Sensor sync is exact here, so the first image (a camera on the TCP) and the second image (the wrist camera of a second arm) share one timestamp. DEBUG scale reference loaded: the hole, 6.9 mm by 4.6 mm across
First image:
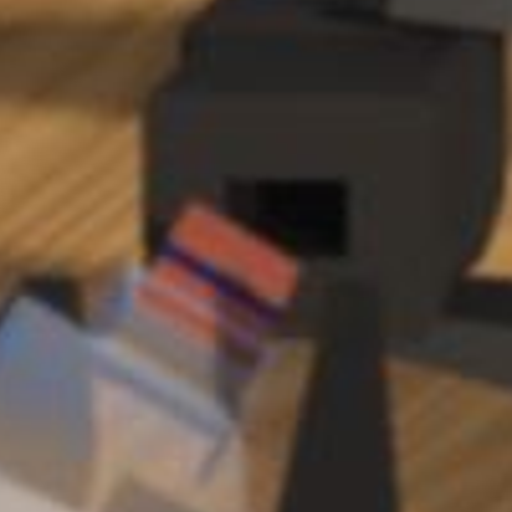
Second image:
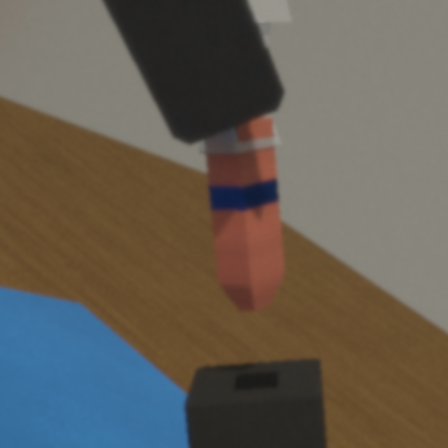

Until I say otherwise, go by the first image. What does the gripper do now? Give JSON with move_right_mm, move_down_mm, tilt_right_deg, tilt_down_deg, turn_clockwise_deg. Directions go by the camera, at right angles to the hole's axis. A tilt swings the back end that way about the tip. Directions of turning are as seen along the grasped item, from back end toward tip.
{"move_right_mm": 1.6, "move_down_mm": 0.4, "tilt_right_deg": -2, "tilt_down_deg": 0, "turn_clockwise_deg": -32}
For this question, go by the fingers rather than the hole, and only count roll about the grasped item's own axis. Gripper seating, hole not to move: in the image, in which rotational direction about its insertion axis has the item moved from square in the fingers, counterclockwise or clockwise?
Clockwise
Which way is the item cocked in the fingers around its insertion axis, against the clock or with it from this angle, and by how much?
With the clock, 32°
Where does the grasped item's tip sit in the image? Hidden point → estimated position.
(233, 249)
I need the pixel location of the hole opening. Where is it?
(287, 218)
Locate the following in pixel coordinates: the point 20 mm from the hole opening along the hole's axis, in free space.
(223, 322)
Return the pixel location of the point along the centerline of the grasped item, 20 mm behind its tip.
(175, 364)
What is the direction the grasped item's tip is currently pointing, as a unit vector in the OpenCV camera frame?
[0.00, -0.14, 0.99]
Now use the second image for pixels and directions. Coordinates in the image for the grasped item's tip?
(254, 307)
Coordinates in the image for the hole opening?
(256, 380)
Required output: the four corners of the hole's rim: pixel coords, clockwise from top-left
(236, 374), (278, 371), (277, 387), (233, 390)
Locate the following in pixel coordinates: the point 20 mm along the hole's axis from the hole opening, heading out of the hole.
(241, 198)
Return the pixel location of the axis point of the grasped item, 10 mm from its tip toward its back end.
(246, 217)
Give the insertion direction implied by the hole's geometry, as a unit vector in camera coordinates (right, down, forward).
[0.04, 0.97, 0.22]
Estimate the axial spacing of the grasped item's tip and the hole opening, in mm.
7.8 mm
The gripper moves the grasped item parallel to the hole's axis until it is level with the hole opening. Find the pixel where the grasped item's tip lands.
(260, 376)
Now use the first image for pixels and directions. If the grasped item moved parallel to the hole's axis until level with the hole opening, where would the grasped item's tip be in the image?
(258, 212)
